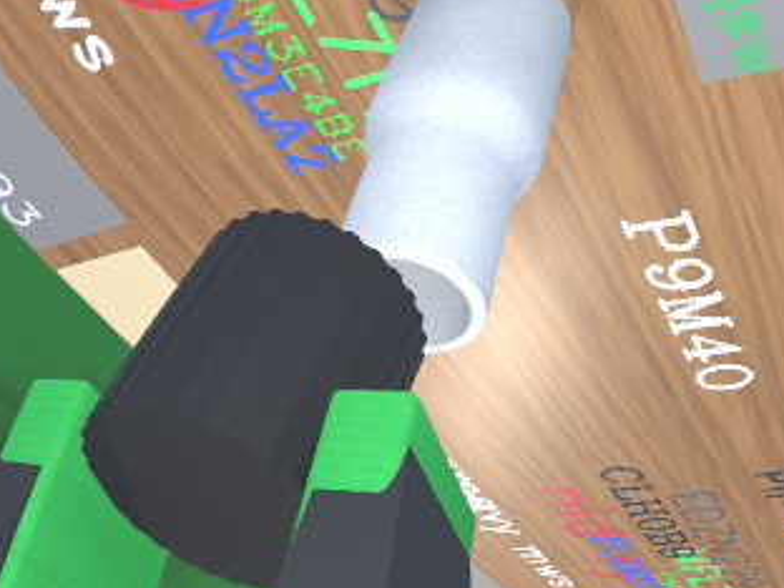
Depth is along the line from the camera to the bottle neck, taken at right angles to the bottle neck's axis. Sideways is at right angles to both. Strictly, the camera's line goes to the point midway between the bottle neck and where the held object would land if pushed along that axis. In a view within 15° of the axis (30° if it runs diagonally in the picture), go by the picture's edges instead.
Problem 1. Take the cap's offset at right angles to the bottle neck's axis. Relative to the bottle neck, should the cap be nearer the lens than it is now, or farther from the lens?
Farther
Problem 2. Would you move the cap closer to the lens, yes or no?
No
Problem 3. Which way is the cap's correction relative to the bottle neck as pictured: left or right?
Right
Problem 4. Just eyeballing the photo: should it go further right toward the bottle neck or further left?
It should go further right.
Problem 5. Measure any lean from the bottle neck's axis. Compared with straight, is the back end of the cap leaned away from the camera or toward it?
Toward the camera
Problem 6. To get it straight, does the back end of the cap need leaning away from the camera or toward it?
Away from the camera
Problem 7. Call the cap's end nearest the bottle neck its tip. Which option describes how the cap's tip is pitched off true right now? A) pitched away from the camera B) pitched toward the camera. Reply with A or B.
A
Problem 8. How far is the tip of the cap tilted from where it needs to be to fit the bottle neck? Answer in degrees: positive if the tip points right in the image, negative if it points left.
+8°
